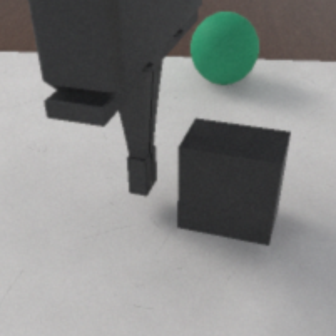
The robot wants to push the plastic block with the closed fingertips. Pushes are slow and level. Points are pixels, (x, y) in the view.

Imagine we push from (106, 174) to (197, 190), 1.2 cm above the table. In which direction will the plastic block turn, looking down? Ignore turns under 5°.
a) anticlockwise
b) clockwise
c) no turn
c
